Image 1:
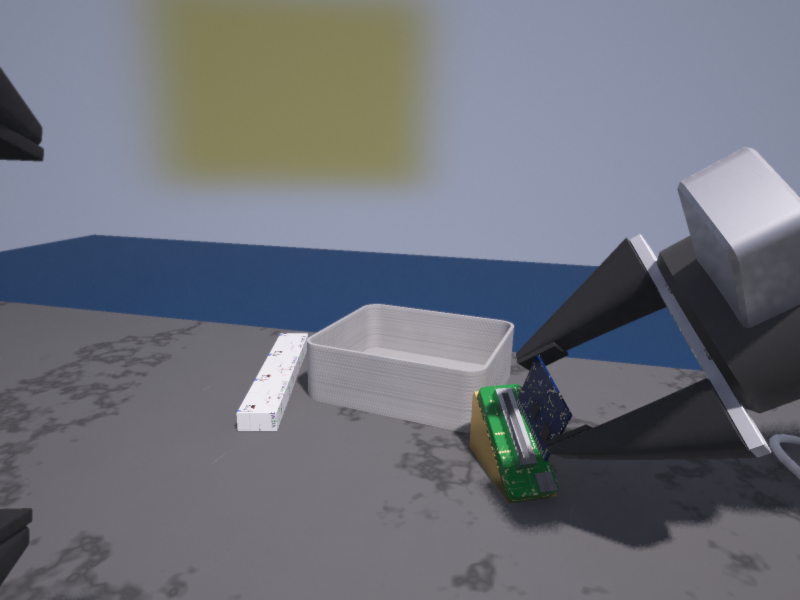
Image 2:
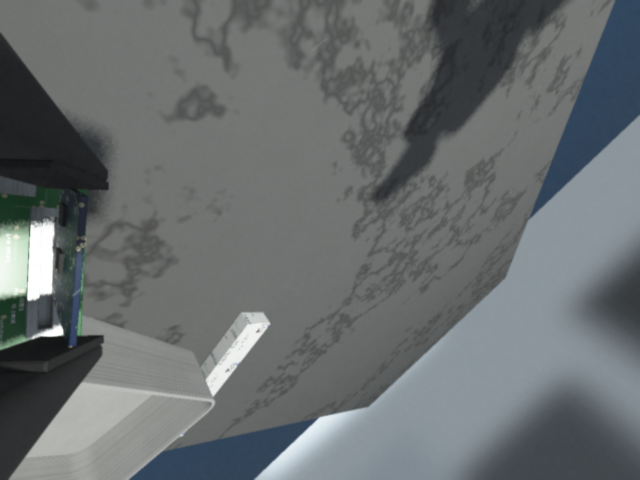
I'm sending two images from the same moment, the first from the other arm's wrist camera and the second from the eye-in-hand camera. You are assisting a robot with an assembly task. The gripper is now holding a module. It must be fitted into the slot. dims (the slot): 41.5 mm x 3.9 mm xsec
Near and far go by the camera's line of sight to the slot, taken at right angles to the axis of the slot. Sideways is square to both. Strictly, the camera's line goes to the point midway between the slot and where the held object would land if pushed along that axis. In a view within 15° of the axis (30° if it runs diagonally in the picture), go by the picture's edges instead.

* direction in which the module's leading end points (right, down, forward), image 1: [-0.14, 0.76, 0.63]
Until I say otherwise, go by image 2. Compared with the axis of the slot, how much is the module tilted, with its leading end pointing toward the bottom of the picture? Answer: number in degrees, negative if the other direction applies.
-10.3
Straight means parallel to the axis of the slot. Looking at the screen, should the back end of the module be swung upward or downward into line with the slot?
upward
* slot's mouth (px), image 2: (47, 272)
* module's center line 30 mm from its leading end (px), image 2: (73, 266)
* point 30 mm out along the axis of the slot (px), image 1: (533, 399)
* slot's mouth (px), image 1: (515, 424)
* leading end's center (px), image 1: (530, 430)
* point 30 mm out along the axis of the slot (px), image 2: (60, 282)
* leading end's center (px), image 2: (59, 242)
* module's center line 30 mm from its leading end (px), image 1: (548, 394)
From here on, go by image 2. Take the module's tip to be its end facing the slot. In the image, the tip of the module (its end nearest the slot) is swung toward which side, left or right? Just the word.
right
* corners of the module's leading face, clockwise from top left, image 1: (515, 401), (518, 401), (546, 461), (543, 461)
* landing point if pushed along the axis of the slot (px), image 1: (520, 443)
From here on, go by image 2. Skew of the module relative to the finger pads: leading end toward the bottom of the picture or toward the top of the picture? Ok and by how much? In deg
up, 13.0°
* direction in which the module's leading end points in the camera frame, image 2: [-0.69, -0.21, 0.69]
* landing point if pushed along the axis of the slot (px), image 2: (52, 241)
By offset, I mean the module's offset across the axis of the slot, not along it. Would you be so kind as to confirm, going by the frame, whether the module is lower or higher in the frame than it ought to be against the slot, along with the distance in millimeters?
Higher, 11.5 mm
